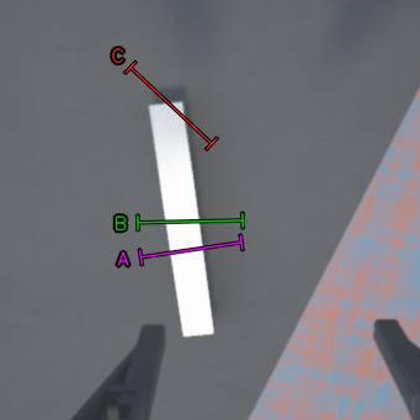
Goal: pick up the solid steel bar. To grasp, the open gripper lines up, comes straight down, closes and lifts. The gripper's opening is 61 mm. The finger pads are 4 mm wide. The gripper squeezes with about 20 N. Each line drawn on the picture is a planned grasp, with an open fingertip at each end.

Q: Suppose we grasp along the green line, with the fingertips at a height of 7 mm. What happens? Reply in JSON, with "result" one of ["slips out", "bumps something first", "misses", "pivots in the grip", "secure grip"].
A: {"result": "secure grip"}
